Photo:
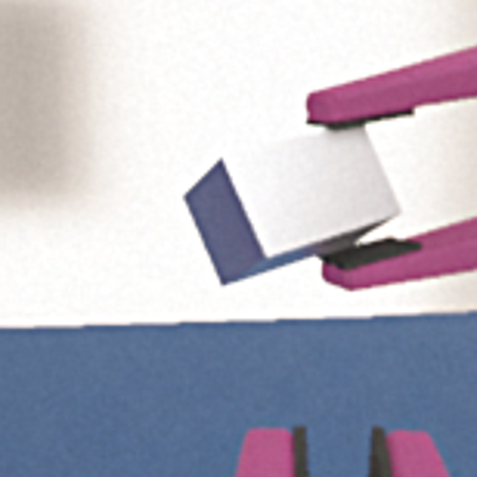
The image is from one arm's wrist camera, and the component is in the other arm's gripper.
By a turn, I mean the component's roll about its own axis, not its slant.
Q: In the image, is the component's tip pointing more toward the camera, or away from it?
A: Toward

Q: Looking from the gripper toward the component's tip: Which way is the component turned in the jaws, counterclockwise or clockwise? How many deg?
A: Clockwise, 29 degrees

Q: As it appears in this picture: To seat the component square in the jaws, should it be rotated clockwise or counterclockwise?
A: Clockwise

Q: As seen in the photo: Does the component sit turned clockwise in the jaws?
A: No

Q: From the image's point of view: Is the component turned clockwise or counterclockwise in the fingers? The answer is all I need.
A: Counterclockwise
